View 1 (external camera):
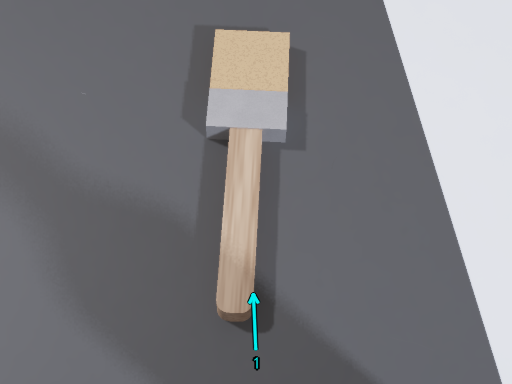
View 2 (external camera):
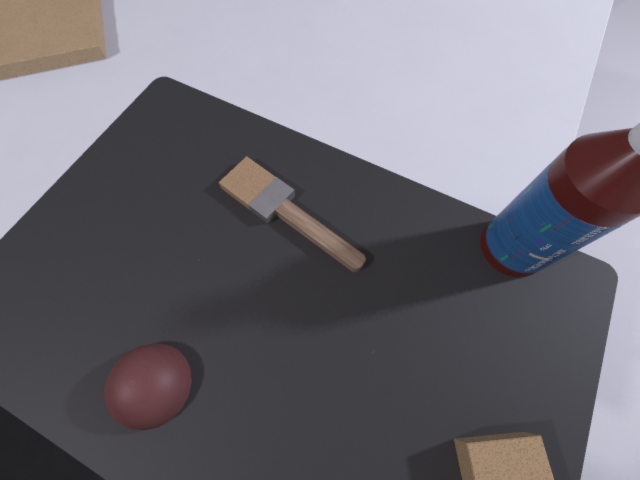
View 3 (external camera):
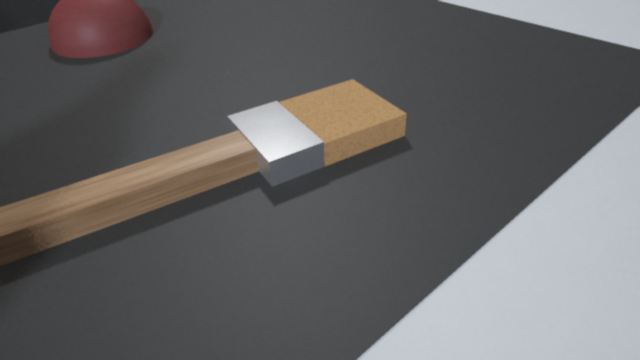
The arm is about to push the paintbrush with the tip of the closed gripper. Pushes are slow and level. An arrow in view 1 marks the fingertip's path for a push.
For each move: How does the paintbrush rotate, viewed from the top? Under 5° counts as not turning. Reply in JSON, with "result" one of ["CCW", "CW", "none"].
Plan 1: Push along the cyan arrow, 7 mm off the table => {"result": "none"}
